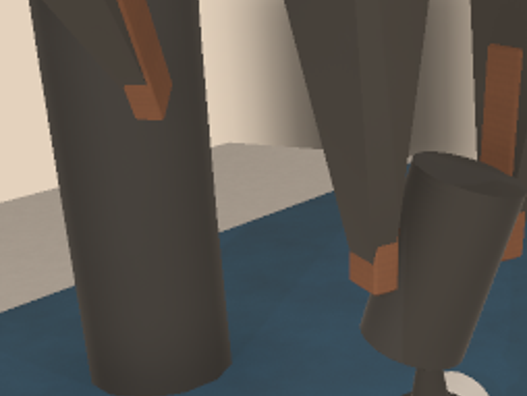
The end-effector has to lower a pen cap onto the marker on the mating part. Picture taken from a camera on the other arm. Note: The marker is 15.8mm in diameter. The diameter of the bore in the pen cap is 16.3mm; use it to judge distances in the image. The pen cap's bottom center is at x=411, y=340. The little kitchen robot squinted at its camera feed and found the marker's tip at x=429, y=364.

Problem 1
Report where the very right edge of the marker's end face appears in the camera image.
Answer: x=442, y=364
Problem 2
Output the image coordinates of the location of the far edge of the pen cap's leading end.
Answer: x=412, y=317
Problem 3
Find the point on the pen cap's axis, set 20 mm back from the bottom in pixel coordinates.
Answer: x=444, y=245
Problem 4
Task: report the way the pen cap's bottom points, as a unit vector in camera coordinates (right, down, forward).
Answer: [-0.23, 0.87, 0.45]
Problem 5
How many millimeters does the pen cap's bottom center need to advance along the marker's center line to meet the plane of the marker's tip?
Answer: 5 mm
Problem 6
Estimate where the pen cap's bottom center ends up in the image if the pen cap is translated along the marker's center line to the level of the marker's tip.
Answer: x=412, y=362
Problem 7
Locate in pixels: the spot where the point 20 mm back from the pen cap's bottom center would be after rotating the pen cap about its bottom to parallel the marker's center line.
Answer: x=408, y=238
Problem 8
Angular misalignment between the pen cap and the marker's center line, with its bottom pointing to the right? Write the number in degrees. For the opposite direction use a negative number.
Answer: -18
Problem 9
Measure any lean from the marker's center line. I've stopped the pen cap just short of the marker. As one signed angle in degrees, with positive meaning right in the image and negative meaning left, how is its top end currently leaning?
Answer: 18°
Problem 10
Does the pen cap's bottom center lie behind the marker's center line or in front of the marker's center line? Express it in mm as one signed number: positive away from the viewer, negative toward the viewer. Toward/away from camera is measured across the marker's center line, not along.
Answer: 1
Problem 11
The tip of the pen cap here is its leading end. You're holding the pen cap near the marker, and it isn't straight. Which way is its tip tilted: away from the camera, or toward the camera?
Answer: away
